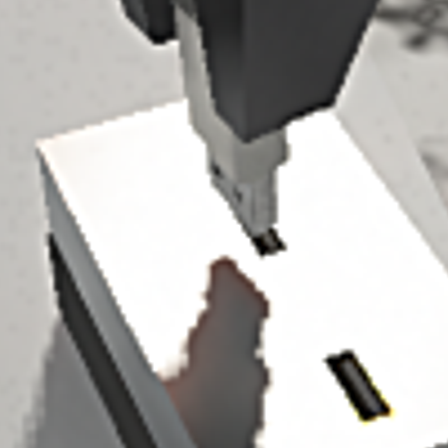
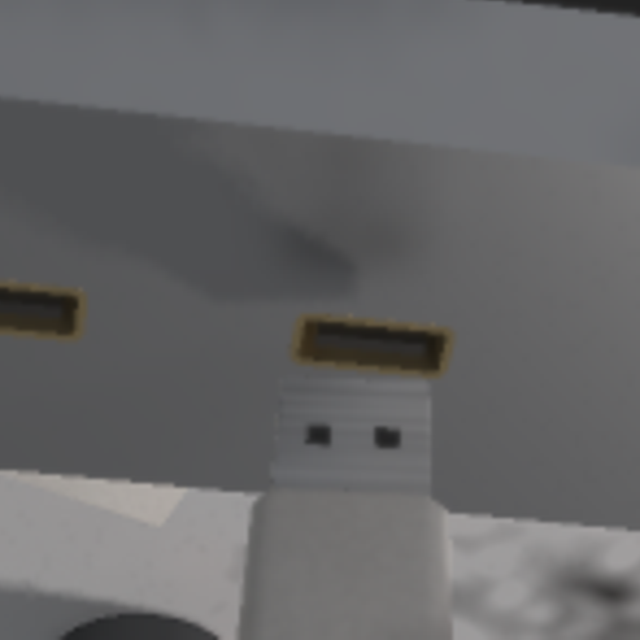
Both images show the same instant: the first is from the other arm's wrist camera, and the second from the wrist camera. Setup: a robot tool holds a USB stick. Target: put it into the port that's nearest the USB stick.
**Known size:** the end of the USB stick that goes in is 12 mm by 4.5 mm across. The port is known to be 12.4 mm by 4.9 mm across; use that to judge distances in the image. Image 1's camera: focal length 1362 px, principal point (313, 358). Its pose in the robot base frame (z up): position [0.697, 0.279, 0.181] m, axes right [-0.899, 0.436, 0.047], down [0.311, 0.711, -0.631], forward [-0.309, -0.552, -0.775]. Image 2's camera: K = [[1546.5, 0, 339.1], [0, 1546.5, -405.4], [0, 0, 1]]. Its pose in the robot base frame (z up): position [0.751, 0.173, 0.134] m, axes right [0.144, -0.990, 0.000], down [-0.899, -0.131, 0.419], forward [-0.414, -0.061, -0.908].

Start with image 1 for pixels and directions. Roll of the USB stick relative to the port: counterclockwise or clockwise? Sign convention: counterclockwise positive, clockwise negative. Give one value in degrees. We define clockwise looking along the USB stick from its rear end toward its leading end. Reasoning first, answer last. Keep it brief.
Across its leading end, its midline runs from (230, 210) to (257, 196)
Matched to the port, that would run from (229, 209) to (258, 198)
So it's rolled about 8° counterclockwise
=> 8

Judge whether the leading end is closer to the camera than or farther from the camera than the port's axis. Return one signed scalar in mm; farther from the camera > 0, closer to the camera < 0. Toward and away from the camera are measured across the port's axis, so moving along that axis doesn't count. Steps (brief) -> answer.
Image 1: leading end at (243, 203), port at (257, 227)
Image 2: leading end at (355, 398), port at (372, 345)
Let g be the gap along the axis, d the offset away from image 1's camera, and s the offset to the right in image 1
s ≈ -2.0 mm
In image 1 it looks 3.2 mm out along the axis: 0.7 g + 0.71 d + 0.01 s = 3.2
In image 2 it looks -1.5 mm across the axis (right is positive): 0.82 d - 0.57 s = -1.5
Solving: g = 7.9 mm, d = -3.2 mm
=> -3.2

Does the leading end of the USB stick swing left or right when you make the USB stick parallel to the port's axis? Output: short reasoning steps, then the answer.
Leading end at (243, 203)
10 mm back along its center line: (239, 154)
If it were straight, that would be at (244, 149)
The difference has a component of 4.3 px left
At about 7.53 px/mm, that's 4.3 / 7.53 = 0.6 mm
Its rear end leans asin(0.6 / 10) = 3° that way, so its leading end points right
=> Left
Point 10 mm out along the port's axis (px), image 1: (258, 176)
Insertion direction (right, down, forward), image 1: [-0.05, 0.63, 0.77]
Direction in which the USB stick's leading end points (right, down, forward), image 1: [0.01, 0.56, 0.83]
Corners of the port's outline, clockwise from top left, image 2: (305, 318), (447, 333), (437, 372), (297, 358)
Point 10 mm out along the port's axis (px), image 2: (374, 452)
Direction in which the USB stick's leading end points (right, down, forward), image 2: [0.04, -0.33, 0.94]
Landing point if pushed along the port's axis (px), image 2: (354, 317)
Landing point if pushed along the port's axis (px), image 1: (243, 242)
